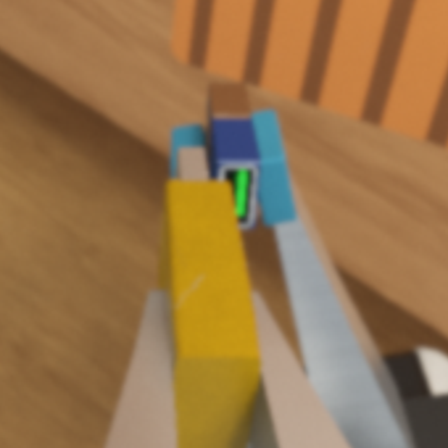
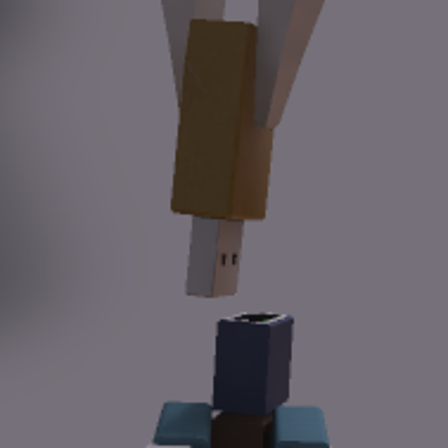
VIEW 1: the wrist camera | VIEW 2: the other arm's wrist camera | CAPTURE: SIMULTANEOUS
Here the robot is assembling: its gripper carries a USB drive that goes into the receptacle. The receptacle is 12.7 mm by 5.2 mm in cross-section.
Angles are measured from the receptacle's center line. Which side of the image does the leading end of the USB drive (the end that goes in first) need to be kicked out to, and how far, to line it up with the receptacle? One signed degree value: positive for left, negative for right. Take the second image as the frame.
-2°
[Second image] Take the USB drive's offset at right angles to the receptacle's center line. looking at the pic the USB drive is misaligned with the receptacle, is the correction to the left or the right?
to the right
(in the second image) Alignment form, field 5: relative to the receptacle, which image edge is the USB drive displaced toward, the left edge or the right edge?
Left edge
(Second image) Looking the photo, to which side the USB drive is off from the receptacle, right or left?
Left
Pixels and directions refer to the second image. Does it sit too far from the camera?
Yes.
